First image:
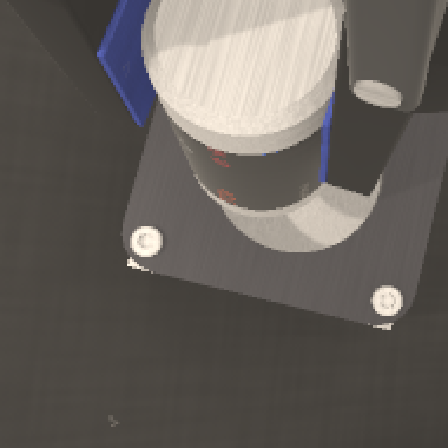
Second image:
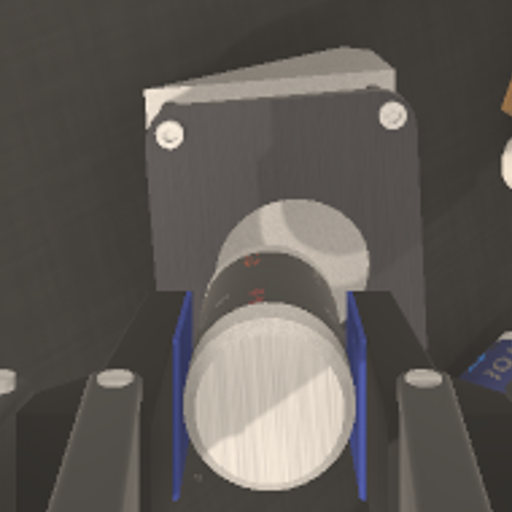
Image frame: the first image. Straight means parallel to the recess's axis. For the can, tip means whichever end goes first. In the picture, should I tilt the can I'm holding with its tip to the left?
Yes

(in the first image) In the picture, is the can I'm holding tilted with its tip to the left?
No

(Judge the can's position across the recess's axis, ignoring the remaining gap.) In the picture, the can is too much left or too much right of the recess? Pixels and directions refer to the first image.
Too much left

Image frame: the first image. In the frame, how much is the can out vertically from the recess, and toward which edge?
1 mm, toward the top edge

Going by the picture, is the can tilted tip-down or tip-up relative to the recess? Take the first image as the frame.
tip-down

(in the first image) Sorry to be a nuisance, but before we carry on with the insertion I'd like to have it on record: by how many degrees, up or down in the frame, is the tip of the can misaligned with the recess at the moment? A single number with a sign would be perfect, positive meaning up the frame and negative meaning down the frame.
-8.0°

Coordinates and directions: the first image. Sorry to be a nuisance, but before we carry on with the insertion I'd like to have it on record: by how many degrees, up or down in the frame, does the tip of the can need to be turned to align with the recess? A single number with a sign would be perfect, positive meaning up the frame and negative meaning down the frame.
+8.0°
